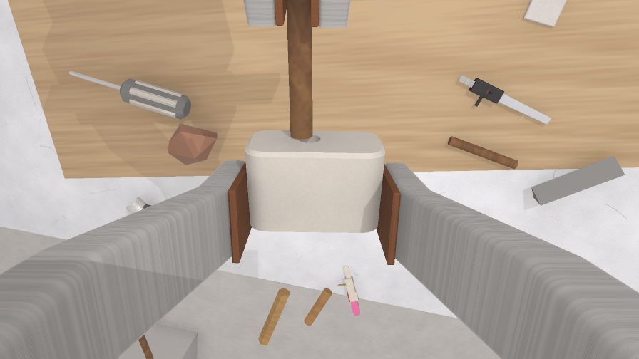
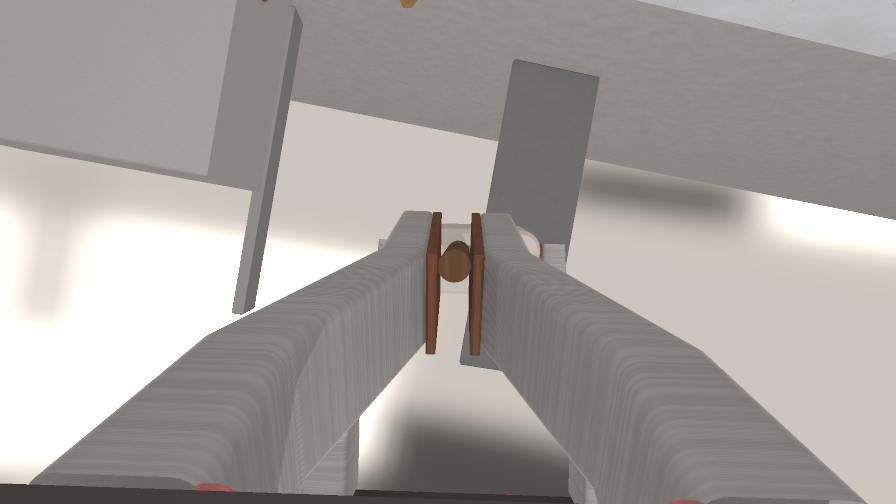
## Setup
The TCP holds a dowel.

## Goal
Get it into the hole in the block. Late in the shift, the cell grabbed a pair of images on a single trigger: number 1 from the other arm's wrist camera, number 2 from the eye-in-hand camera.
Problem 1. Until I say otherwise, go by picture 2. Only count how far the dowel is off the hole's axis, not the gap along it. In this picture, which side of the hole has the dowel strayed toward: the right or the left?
It has strayed toward the left.
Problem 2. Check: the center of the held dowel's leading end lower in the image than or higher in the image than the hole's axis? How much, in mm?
1.4 mm higher
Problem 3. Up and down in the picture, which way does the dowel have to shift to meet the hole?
Down
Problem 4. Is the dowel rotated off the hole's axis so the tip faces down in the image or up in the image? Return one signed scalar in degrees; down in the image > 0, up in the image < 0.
3
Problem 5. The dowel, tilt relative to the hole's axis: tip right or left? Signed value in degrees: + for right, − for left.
1
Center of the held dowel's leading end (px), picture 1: [301, 135]
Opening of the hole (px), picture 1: [309, 138]
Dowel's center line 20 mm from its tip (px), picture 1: [300, 69]
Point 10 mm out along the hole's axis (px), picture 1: [309, 106]
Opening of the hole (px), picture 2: [465, 256]
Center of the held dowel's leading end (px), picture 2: [458, 251]
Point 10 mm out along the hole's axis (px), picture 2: [466, 260]
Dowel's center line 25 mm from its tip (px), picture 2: [456, 257]
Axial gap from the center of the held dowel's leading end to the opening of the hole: 0.4 mm
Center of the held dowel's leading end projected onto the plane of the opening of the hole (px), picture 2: [458, 251]
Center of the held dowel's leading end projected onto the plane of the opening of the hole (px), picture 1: [301, 137]
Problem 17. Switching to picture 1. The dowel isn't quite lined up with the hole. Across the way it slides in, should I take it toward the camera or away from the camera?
toward
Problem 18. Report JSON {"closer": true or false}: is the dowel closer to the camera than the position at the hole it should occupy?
{"closer": false}
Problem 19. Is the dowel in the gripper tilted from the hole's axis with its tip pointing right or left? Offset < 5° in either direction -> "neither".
neither
